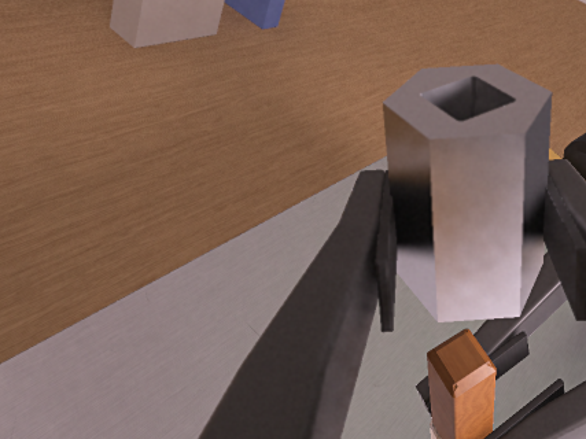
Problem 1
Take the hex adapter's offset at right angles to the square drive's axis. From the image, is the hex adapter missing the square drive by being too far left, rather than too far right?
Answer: No
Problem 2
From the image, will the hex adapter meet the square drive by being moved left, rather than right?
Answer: Yes
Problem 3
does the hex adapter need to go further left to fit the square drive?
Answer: yes
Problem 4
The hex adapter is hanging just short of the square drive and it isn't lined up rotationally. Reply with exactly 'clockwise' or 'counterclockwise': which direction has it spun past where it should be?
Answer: counterclockwise
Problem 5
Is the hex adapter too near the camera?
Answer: No
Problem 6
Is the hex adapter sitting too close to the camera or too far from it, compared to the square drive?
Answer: Too far
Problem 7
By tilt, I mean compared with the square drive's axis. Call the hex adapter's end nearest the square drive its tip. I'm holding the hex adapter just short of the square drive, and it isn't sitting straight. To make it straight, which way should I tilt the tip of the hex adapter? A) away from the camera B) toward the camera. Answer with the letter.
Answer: A
